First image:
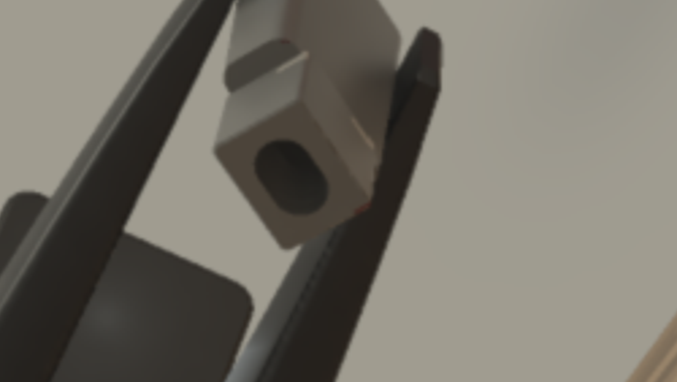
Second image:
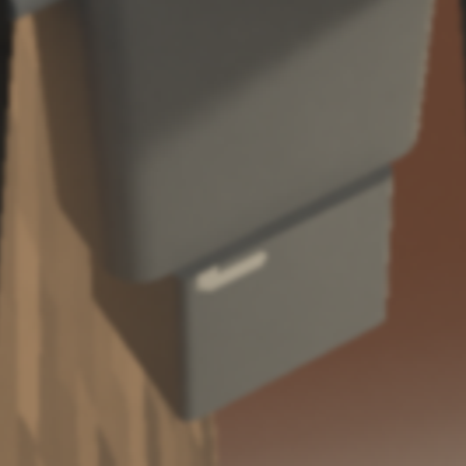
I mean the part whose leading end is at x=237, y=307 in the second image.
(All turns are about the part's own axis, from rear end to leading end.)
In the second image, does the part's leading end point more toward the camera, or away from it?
away

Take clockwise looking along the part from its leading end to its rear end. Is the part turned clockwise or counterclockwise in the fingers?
clockwise
